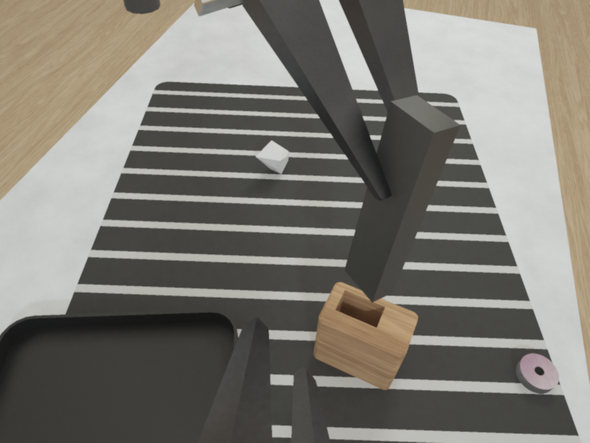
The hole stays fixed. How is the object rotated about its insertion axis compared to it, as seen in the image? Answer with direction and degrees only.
clockwise 33.0 degrees

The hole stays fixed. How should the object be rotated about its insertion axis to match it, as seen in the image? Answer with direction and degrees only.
counterclockwise 33.0 degrees

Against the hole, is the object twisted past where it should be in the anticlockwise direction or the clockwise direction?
clockwise

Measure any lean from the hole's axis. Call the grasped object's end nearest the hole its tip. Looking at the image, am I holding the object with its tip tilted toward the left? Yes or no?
Yes

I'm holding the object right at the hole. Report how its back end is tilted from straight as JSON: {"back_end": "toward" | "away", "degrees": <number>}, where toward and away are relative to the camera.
{"back_end": "away", "degrees": 7.0}

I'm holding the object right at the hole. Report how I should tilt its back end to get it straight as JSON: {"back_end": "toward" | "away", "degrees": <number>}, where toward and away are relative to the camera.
{"back_end": "toward", "degrees": 7.0}

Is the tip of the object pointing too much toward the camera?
Yes
